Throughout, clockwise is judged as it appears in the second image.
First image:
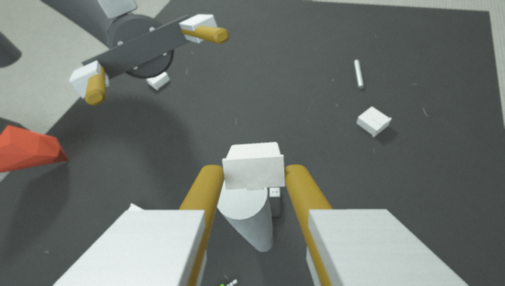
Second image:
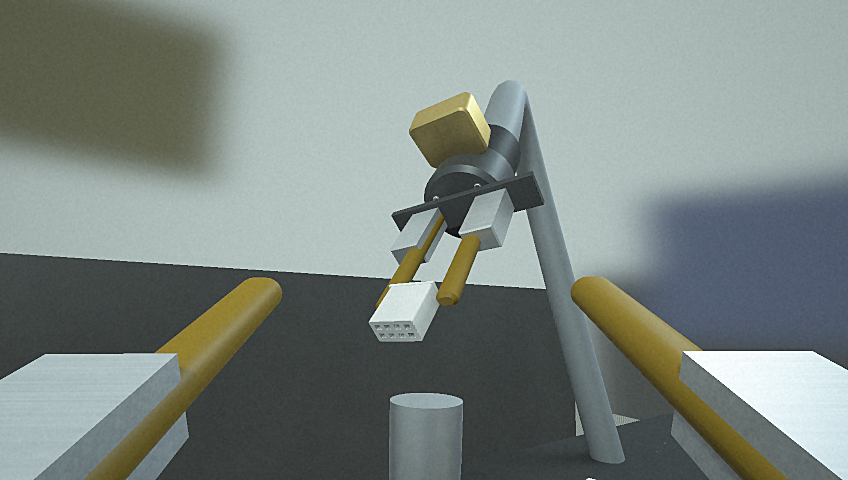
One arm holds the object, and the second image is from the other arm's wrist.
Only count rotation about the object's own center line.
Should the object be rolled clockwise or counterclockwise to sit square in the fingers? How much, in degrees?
Counterclockwise, 4°
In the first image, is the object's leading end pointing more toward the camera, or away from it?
Away
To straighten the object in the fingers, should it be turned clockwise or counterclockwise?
Counterclockwise
